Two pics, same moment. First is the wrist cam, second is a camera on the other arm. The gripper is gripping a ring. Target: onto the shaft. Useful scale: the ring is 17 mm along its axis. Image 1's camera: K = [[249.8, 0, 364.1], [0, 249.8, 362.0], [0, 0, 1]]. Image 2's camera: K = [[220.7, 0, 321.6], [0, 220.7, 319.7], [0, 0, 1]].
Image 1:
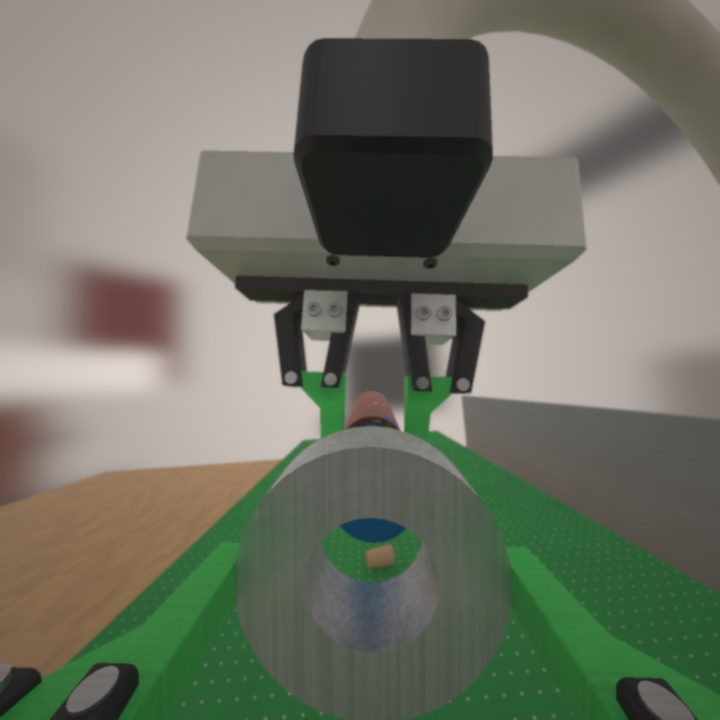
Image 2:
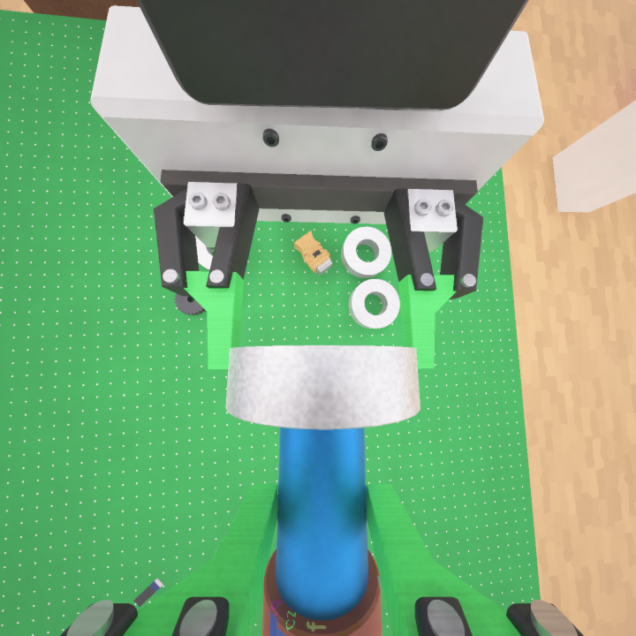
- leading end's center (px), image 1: [371, 531]
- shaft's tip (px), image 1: [373, 500]
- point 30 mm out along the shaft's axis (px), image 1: [375, 599]
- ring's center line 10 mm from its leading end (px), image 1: [371, 559]
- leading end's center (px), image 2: [323, 400]
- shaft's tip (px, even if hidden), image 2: [322, 408]
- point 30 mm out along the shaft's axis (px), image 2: [322, 311]
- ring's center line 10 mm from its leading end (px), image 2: [323, 370]
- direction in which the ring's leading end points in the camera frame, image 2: [0.00, 0.99, -0.16]
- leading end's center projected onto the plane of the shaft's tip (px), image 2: [323, 402]
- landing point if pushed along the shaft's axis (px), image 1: [371, 529]
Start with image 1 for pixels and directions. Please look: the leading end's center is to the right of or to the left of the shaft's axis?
left
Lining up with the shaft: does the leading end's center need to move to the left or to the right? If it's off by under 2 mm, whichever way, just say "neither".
neither
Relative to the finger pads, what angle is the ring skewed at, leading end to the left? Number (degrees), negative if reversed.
0
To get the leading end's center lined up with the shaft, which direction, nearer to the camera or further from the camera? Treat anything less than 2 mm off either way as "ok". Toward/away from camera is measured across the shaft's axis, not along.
nearer
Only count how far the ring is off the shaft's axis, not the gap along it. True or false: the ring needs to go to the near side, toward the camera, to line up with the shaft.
True
